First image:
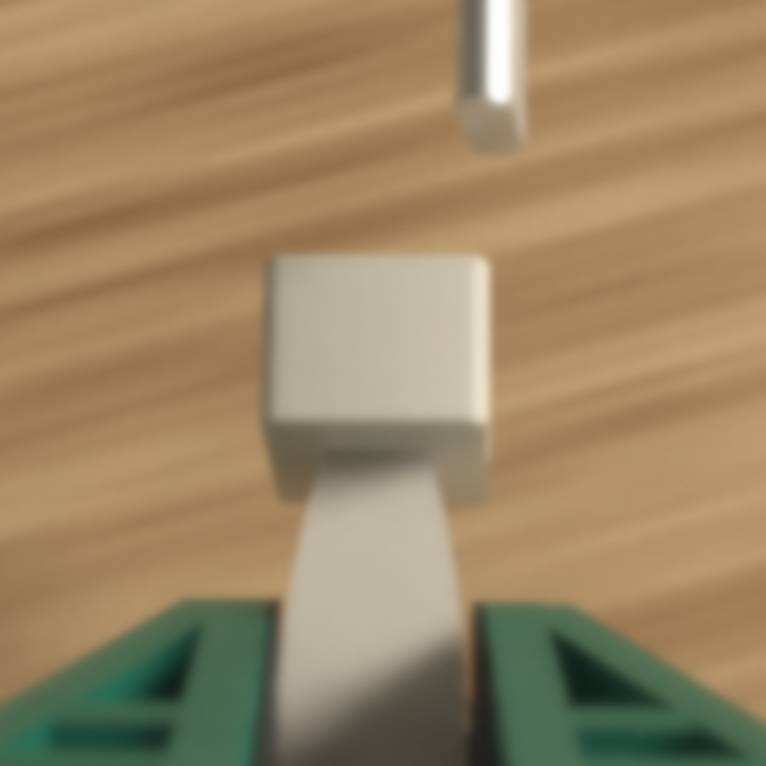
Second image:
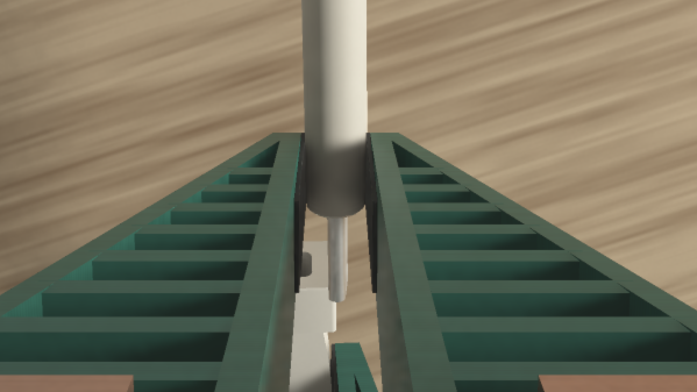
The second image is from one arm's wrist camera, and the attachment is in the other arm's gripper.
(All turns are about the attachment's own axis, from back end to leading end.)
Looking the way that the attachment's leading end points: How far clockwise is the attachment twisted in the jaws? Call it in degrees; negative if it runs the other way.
-2
